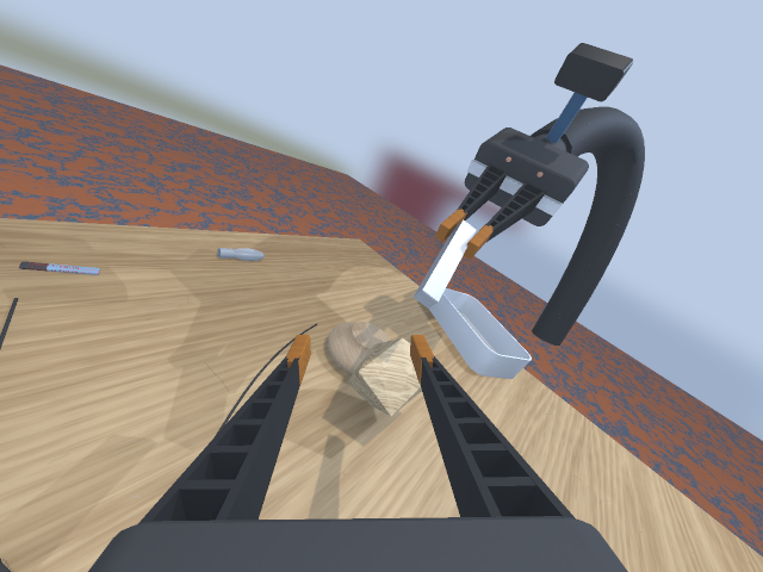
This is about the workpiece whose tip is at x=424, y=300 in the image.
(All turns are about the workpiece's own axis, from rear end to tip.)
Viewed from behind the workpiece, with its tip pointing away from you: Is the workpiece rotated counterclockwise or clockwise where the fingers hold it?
Counterclockwise
